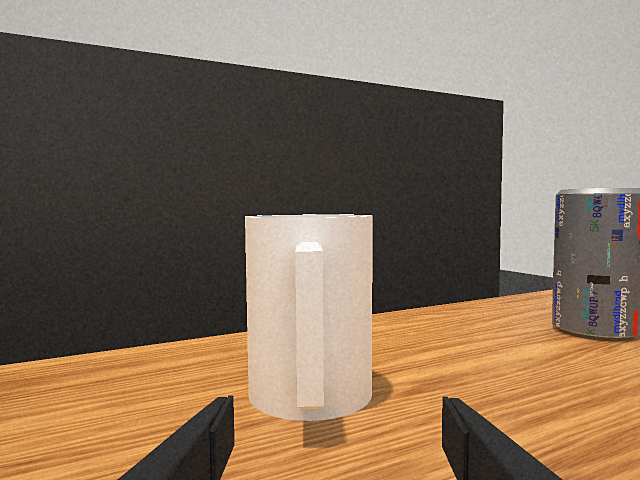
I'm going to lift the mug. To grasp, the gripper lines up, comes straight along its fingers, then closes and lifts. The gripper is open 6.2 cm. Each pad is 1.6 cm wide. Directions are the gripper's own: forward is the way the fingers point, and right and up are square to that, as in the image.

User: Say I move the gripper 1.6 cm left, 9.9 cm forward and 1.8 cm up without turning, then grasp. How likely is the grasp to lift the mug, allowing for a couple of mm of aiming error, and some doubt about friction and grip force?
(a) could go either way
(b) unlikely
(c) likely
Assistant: c

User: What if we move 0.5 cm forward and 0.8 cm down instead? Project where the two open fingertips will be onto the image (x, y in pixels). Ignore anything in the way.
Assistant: (238, 439) and (437, 440)

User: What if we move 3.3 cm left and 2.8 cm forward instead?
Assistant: (161, 383) and (332, 384)

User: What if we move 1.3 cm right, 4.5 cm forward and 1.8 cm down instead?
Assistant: (291, 412) and (447, 413)

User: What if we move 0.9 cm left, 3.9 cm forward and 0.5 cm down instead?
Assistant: (234, 384) and (395, 385)
